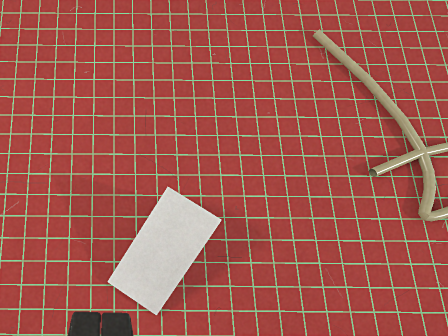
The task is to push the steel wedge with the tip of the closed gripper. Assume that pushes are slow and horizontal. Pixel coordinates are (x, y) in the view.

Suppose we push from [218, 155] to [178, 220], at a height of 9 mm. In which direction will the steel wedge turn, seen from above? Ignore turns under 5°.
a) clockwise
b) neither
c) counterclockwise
b
